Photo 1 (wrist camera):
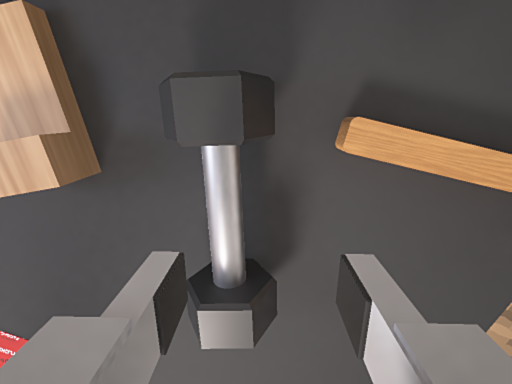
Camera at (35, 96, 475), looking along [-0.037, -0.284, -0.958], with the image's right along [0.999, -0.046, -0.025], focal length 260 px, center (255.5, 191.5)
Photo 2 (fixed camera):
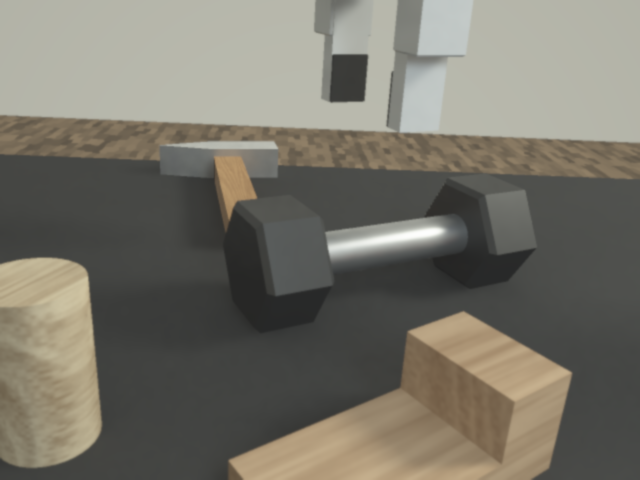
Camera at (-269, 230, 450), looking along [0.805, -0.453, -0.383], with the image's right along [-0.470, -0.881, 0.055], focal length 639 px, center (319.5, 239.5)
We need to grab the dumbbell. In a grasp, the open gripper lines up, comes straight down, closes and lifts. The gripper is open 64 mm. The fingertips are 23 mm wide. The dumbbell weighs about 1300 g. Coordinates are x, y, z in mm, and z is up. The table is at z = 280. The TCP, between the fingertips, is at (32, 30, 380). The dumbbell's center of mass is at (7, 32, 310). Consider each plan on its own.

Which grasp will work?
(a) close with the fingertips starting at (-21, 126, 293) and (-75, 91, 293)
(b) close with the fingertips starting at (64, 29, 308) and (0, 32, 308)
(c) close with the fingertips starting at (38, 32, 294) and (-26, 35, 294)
(c)

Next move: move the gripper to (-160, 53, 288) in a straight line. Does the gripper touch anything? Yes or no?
Yes

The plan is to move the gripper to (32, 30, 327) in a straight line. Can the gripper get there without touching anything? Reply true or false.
true
